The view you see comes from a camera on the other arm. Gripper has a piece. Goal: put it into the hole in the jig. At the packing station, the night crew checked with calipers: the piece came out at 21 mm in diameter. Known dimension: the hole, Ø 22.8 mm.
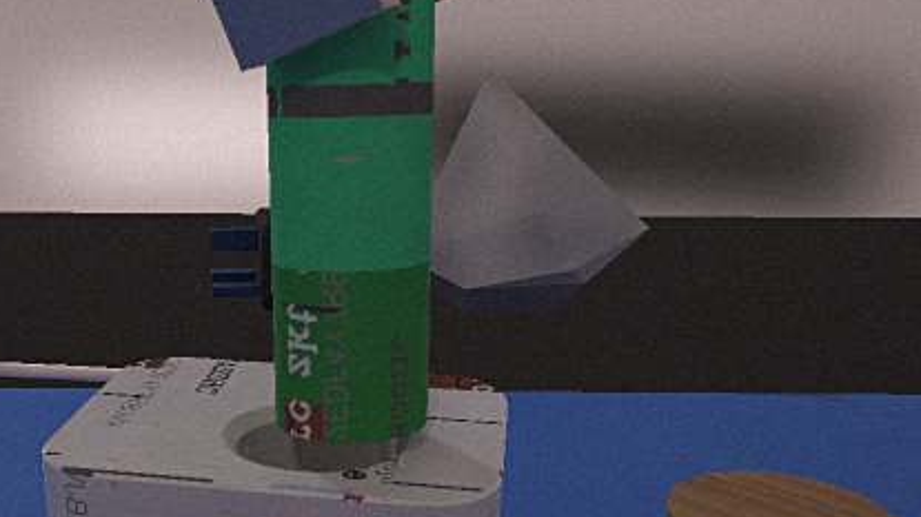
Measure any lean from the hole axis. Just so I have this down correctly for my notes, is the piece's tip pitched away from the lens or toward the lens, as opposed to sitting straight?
Toward
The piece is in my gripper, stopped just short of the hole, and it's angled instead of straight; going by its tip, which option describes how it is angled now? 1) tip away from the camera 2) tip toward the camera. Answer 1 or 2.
2
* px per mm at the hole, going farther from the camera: 2.6
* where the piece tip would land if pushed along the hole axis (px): [350, 441]
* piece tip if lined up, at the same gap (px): [316, 416]
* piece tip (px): [351, 422]
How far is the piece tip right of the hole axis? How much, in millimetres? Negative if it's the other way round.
4.9
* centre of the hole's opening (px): [316, 434]
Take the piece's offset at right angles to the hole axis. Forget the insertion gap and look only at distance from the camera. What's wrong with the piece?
Too close to the camera.
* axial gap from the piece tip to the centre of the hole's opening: 2.7 mm
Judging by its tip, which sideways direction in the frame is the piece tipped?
Right
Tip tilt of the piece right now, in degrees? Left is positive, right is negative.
-2°
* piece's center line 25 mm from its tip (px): [350, 239]
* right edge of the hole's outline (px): [396, 436]
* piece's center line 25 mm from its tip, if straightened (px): [357, 242]
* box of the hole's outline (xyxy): [236, 406, 396, 466]
